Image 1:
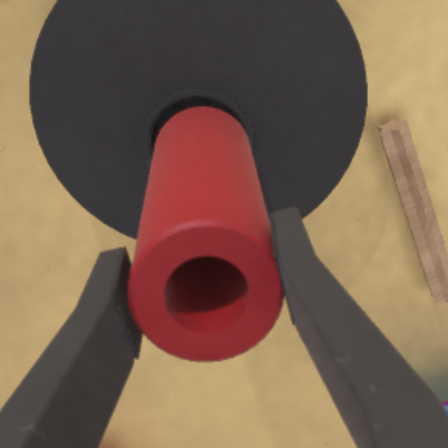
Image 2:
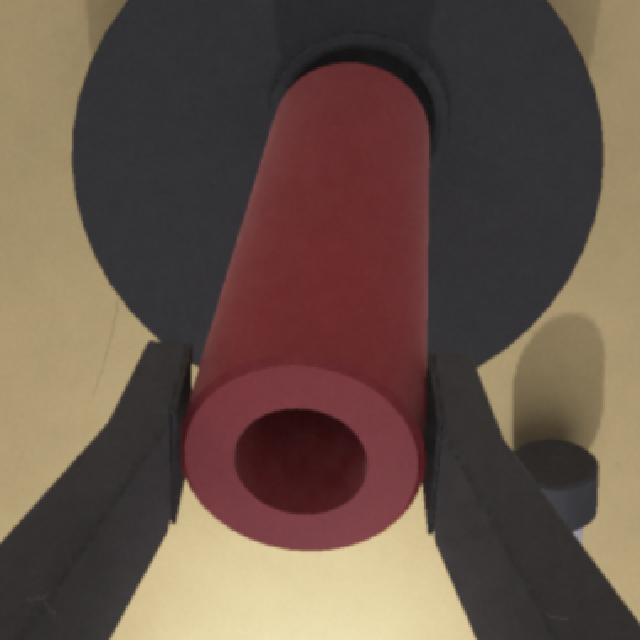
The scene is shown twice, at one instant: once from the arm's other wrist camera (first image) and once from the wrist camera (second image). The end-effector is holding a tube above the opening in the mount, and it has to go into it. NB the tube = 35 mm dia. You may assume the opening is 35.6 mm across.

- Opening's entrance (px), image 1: [198, 143]
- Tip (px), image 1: [202, 153]
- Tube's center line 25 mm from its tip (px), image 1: [203, 174]
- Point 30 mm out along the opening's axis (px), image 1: [195, 176]
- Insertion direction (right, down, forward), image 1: [-0.01, -0.38, 0.93]
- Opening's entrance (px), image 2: [359, 123]
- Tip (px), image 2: [350, 136]
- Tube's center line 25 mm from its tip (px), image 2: [343, 186]
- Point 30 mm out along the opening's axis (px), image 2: [361, 167]
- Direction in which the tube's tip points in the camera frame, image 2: [0.06, -0.46, 0.88]
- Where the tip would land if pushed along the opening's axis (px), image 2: [350, 122]
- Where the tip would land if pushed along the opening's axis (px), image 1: [203, 142]
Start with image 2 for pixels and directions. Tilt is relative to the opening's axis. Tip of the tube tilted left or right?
Right
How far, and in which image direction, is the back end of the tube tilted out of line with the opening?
4.3° to the left
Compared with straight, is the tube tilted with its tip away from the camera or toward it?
It's tilted with its tip toward the camera.
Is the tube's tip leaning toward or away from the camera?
It's leaning toward the camera.
